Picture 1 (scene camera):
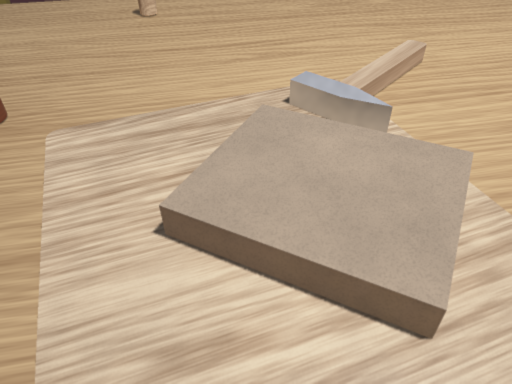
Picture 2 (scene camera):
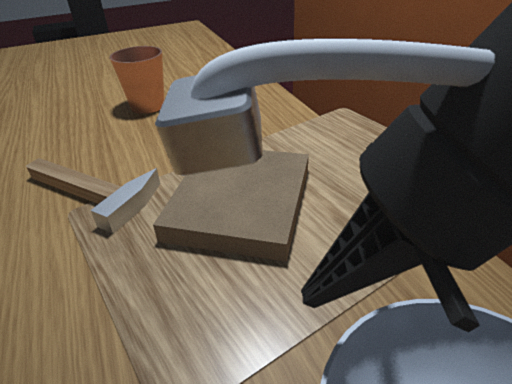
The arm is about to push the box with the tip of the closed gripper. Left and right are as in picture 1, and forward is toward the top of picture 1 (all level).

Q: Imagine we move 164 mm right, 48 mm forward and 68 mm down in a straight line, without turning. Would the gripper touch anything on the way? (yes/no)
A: yes
